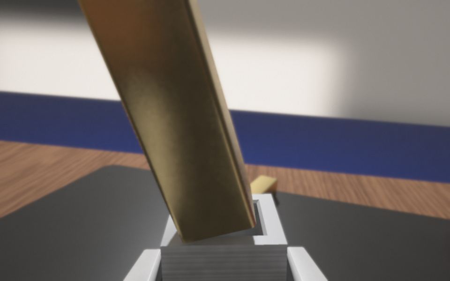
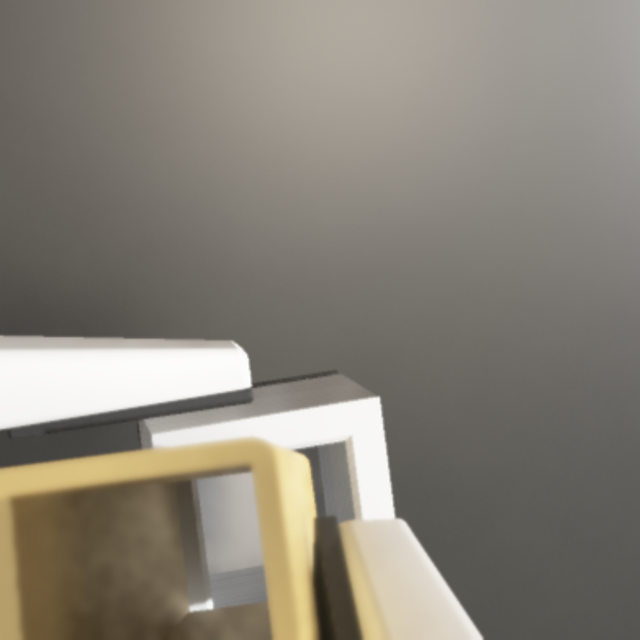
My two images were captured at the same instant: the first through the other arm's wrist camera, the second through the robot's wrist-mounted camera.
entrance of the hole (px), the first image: (223, 216)
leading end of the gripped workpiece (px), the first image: (218, 211)
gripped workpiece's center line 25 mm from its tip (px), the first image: (190, 133)
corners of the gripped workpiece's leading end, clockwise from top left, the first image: (186, 197), (250, 182), (256, 227), (181, 244)
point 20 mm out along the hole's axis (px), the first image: (222, 151)
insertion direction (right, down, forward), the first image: [0.01, 0.97, 0.26]
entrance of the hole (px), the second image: (282, 531)
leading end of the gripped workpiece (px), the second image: (244, 538)
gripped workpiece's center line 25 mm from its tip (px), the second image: (229, 549)
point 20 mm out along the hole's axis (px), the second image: (316, 576)
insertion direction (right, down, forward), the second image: [-0.17, 0.01, 0.99]
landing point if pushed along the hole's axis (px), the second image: (238, 528)
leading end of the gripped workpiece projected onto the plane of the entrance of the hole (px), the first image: (218, 226)
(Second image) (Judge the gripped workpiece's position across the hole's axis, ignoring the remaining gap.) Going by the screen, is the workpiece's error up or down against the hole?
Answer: The error is up on the screen.
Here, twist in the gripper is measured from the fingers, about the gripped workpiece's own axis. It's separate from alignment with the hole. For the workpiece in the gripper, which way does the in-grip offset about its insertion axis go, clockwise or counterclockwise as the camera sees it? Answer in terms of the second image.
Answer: counterclockwise
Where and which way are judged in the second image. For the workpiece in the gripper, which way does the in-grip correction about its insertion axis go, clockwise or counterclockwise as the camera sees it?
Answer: clockwise
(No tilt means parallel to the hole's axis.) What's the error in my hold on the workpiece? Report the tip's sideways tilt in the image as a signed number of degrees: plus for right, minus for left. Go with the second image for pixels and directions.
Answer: 14°
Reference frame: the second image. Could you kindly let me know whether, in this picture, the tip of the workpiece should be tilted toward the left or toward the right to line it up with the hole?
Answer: The tip should be tilted toward the left.
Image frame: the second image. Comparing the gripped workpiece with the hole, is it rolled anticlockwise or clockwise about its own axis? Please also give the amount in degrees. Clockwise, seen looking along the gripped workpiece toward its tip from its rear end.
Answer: 1° clockwise
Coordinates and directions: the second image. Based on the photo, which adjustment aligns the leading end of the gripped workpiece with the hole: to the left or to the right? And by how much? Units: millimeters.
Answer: 6.2 mm right
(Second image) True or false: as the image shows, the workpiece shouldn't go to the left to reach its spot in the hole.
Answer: True
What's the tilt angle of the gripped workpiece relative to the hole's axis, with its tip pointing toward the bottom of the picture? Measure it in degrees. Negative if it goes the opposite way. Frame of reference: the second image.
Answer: +13
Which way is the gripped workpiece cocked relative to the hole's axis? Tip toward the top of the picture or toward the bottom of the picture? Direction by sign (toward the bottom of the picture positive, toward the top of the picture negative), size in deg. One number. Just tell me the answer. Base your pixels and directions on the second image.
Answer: +13
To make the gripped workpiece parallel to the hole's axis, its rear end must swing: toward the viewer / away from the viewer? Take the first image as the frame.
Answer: away
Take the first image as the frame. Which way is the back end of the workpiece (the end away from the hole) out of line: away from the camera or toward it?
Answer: Toward it
